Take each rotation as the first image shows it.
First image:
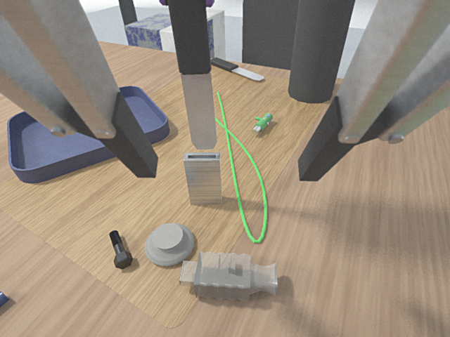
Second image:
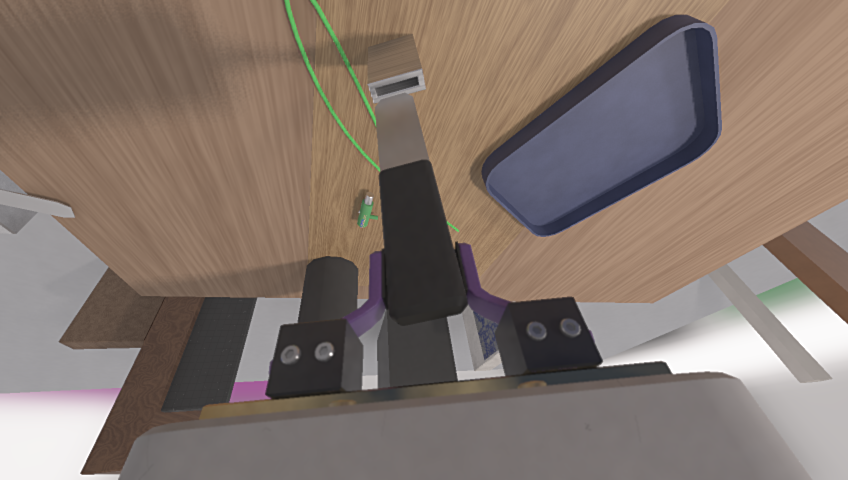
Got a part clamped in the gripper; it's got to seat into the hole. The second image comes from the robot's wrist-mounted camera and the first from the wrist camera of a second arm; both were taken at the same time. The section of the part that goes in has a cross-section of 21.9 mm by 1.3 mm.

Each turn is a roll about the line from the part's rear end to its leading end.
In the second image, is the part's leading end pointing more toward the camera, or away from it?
away
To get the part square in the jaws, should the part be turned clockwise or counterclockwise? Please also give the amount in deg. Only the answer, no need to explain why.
clockwise, 9 degrees
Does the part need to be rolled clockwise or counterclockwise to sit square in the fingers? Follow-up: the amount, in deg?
clockwise, 9 degrees
